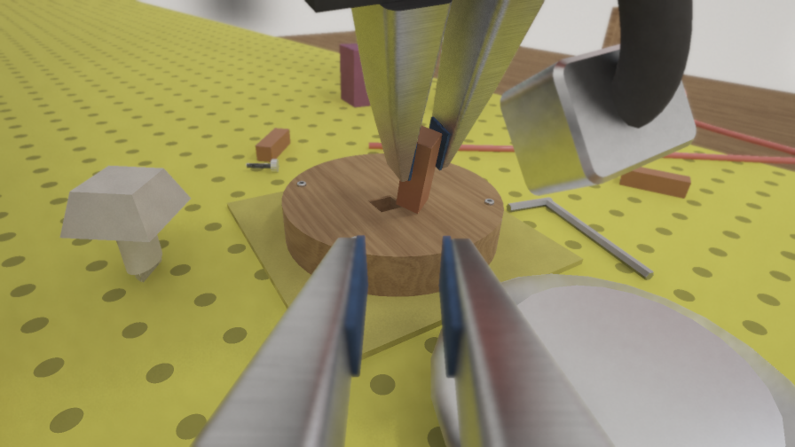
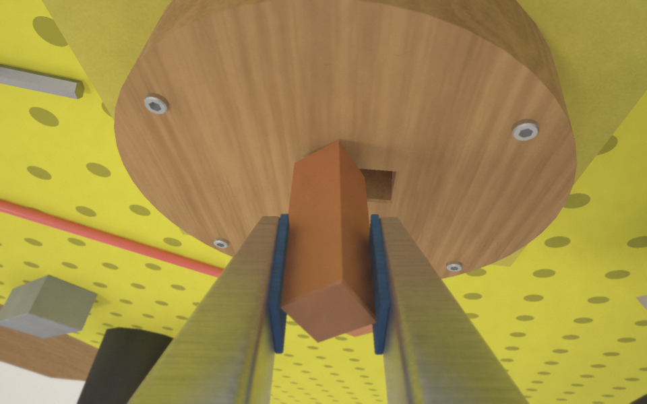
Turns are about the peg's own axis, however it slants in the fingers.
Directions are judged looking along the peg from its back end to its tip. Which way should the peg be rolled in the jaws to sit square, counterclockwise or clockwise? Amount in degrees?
32° clockwise
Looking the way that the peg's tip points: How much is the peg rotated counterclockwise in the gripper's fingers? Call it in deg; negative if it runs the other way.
32
